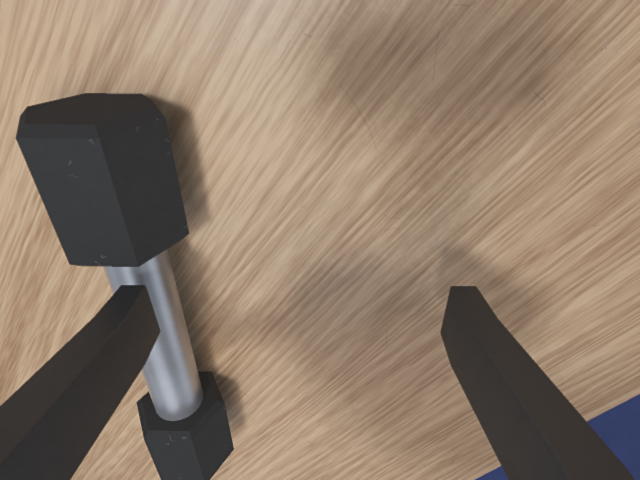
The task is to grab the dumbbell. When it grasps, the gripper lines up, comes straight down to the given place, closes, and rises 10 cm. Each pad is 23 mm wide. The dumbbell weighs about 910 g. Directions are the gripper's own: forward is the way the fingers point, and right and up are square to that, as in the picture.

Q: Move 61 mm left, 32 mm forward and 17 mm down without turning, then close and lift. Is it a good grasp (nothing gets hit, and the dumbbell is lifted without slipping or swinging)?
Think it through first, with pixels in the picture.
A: Open fingertips: (54, 287) and (284, 288)
Their height above the table: 10 mm
Way in: clear.
The fingers overlap it by 22 mm from their tips.
Width at the pads: 24 mm
Once gripped, the pads press on it head-on.
Weight: about 910 g
Center of mass: (158, 331), 17 mm horizontally from the middle of where it's gripped
The pads can hold that.
Answer: Yes.
